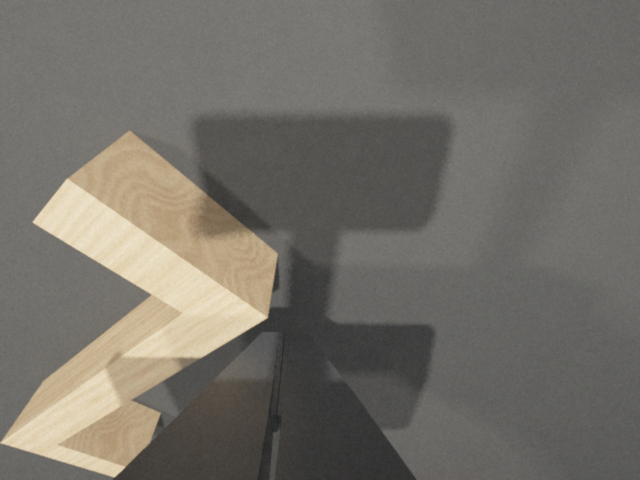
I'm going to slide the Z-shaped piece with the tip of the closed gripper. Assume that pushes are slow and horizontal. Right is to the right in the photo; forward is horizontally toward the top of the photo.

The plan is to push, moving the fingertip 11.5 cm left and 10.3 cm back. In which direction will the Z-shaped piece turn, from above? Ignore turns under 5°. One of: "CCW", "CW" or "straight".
CW
